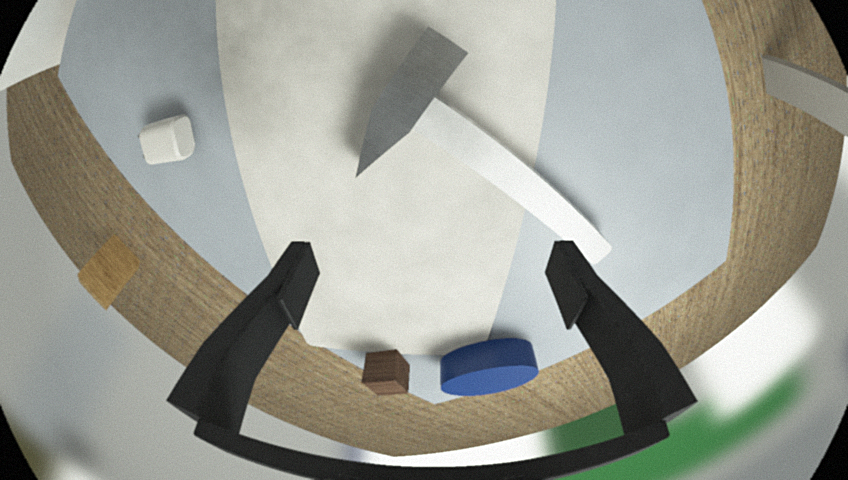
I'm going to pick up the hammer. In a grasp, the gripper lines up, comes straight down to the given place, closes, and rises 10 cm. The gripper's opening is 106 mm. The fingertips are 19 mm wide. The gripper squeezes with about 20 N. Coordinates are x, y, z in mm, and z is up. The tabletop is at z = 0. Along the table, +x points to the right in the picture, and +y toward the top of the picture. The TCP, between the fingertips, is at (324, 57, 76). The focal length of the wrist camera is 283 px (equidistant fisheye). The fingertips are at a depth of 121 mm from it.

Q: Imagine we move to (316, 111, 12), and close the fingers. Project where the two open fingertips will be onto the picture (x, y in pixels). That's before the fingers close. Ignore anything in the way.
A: (325, 111) and (515, 107)

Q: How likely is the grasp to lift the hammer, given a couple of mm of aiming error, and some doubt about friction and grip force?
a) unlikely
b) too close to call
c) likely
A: c
